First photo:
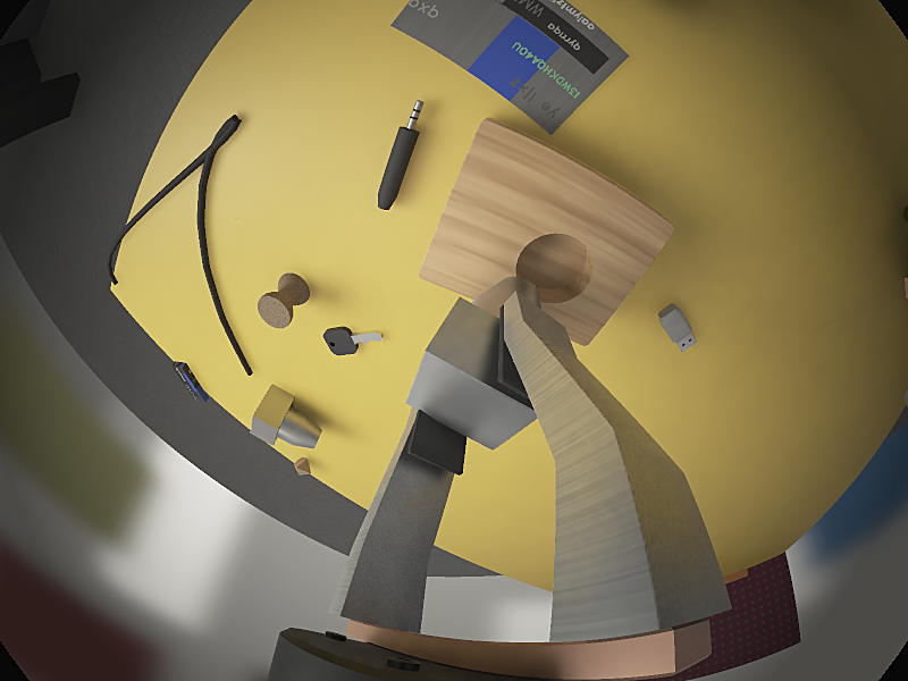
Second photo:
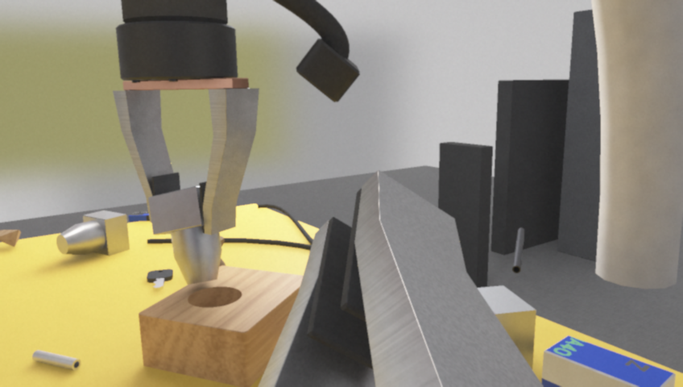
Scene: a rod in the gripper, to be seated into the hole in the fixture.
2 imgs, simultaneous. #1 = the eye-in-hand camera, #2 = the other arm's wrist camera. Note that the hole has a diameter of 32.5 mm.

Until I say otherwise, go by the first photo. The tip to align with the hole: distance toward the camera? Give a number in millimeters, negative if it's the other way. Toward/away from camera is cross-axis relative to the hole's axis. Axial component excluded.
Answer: 7
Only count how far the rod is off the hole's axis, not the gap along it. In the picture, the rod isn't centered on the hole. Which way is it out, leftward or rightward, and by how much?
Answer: Leftward, 17 mm
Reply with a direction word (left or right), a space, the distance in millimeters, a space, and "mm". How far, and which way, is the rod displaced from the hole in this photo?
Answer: left 17 mm
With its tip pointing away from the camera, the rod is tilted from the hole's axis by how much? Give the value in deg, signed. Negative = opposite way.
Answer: -4
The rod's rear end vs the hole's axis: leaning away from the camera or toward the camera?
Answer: Away
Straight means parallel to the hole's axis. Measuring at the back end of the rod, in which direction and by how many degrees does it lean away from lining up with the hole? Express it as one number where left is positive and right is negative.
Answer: +19°
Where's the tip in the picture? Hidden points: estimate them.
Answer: (518, 295)
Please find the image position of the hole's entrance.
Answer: (555, 270)
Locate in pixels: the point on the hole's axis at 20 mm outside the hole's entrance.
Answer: (562, 296)
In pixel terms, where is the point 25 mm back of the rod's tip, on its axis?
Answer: (499, 336)
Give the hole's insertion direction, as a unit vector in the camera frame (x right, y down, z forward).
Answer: [0.12, -0.63, 0.76]
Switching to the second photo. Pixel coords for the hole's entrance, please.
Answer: (215, 296)
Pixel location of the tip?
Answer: (202, 281)
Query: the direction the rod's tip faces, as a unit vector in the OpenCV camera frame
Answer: [0.17, 0.98, -0.10]
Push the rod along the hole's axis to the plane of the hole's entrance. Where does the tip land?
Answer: (202, 288)
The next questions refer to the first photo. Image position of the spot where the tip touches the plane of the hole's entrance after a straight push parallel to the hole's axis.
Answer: (518, 289)
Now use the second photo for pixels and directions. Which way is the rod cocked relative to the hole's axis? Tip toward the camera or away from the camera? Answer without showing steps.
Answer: Toward
